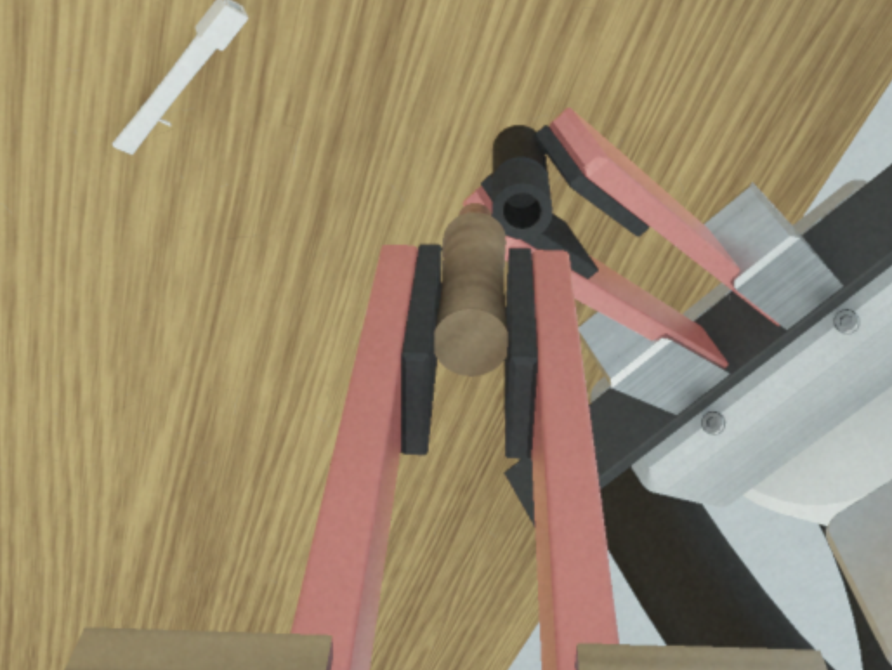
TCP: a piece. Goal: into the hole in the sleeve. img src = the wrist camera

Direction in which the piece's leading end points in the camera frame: [-0.01, -0.45, 0.89]
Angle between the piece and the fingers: 0.7°
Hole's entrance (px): (522, 212)
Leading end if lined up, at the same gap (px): (522, 219)
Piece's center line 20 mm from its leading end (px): (472, 292)
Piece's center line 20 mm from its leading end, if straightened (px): (472, 293)

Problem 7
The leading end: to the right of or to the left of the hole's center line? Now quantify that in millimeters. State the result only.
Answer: 5.7 mm left

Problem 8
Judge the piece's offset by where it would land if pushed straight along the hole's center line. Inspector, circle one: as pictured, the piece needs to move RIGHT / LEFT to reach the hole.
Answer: Right
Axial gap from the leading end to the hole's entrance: 2.2 mm
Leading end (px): (475, 218)
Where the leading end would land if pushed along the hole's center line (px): (475, 211)
